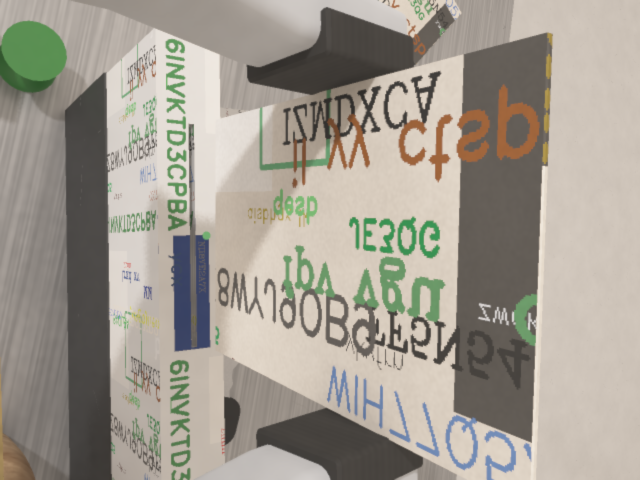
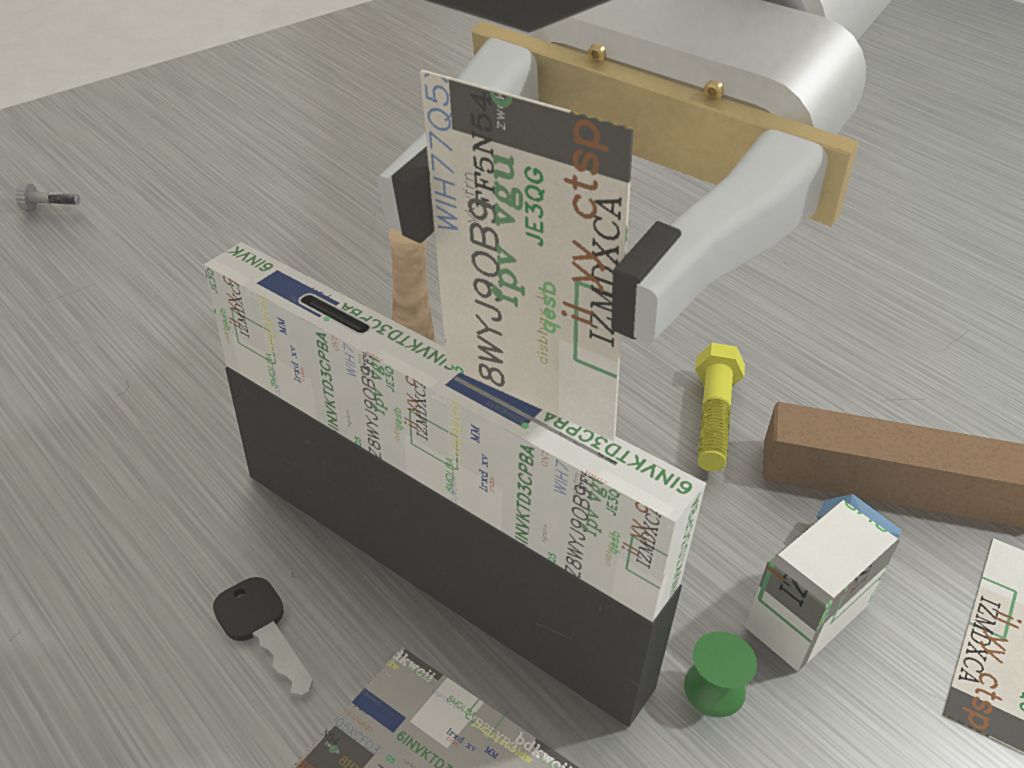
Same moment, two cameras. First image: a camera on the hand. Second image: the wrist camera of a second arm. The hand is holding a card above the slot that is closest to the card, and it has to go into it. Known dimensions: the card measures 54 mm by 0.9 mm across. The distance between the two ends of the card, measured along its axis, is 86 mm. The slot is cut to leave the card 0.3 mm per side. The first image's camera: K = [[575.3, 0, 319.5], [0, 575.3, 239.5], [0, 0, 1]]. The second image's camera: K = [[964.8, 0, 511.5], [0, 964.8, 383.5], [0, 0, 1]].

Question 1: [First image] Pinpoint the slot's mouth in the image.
(192, 235)

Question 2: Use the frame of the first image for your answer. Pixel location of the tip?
(216, 236)

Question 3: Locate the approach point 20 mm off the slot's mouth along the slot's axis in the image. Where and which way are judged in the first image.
(228, 234)

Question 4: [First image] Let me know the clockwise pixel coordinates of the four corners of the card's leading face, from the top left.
(215, 125), (218, 126), (218, 343), (215, 344)

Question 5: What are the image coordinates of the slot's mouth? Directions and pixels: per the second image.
(532, 419)

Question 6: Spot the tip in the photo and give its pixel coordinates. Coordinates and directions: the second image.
(527, 401)

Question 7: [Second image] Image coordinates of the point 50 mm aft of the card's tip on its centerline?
(523, 243)

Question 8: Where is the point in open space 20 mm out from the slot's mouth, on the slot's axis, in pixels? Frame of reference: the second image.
(536, 365)

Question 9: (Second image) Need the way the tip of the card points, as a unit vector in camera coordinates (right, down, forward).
[0.03, 0.76, 0.65]

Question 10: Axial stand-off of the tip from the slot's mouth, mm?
8.4 mm

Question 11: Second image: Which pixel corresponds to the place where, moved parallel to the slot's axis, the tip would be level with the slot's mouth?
(526, 423)

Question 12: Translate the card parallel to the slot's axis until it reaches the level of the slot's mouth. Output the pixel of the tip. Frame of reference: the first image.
(202, 236)

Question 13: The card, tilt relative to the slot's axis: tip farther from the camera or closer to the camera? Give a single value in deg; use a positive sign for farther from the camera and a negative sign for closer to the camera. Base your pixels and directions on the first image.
0

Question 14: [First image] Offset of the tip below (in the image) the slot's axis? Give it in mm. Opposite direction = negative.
0.4

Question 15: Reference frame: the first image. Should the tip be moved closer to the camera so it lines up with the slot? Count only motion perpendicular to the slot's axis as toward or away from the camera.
yes

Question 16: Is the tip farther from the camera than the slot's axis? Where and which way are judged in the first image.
yes

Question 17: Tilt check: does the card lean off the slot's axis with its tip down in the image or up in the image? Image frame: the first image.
up

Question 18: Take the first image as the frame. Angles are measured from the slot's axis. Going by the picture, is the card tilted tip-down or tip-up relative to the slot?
tip-up

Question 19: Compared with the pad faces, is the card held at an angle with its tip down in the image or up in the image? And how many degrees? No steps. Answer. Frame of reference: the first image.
up, 4 degrees

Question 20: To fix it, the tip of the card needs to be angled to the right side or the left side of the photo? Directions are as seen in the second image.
It needs to be angled to the left side.
